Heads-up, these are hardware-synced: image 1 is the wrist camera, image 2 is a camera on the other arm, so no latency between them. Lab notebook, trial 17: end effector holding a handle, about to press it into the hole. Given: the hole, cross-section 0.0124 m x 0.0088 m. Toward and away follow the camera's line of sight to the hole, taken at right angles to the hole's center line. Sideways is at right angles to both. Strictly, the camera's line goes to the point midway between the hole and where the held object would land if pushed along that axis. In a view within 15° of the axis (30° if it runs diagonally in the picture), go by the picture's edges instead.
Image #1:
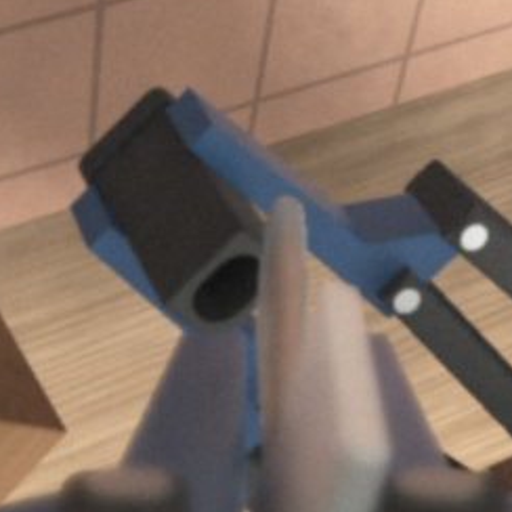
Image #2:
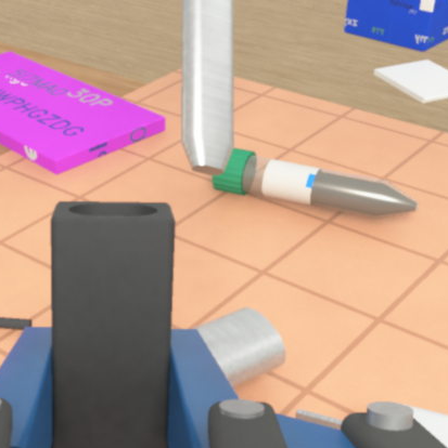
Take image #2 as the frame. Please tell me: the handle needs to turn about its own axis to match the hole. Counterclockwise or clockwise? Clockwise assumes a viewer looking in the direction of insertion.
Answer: Clockwise
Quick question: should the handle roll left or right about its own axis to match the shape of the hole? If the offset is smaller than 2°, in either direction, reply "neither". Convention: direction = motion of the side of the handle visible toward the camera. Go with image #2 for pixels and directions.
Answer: Left
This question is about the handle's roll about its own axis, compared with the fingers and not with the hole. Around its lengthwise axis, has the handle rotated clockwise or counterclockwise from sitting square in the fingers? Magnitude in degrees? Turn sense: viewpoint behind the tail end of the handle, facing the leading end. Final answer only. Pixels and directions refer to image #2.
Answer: Clockwise, 16.6°
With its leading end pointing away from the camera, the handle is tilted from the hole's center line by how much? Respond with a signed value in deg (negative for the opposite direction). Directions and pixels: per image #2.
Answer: -31.0
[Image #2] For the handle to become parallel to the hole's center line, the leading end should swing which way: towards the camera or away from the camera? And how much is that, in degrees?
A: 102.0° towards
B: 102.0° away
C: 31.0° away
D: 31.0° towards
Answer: C
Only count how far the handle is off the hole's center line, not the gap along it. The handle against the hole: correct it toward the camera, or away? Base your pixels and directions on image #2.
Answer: toward the camera
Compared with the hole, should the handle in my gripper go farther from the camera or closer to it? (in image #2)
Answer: It should go closer to the camera.
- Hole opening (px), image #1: (229, 288)
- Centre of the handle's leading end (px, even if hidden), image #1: (283, 220)
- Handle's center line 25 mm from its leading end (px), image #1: (282, 255)
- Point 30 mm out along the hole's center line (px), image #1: (305, 415)
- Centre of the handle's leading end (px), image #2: (207, 170)
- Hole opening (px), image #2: (113, 209)
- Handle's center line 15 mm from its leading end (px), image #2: (207, 75)
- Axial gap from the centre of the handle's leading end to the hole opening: 4.8 mm
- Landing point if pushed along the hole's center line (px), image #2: (206, 203)
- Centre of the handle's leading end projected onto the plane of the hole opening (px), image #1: (270, 203)
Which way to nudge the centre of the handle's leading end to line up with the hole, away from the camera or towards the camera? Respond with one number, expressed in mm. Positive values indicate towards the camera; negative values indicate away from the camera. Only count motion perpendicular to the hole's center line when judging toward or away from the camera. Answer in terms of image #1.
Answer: -9.2
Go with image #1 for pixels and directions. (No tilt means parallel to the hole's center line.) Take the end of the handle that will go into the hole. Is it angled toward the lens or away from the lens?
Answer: Away from the lens
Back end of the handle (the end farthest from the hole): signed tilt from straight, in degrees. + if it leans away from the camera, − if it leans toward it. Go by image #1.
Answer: -30.3°
